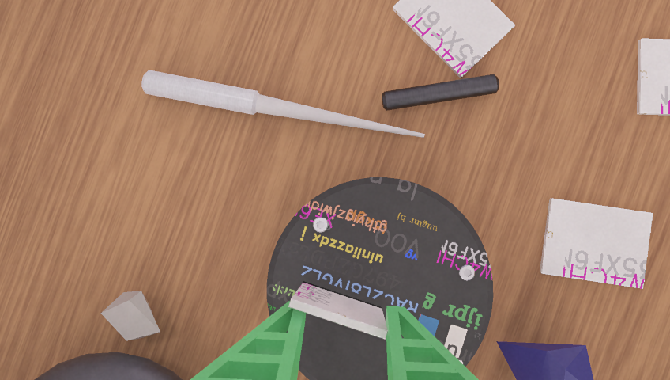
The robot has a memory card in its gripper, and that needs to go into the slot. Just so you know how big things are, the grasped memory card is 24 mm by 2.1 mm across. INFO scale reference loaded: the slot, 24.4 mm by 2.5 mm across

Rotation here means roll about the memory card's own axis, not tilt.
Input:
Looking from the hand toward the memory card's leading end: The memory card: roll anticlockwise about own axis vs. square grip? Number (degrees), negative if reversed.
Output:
-15.5
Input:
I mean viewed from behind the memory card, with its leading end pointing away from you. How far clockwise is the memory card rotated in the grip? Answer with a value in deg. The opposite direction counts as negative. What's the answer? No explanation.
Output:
+15.5
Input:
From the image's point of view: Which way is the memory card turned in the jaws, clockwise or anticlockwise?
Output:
Clockwise
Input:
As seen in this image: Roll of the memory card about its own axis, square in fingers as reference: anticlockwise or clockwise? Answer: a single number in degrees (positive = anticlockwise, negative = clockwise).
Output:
-15.5
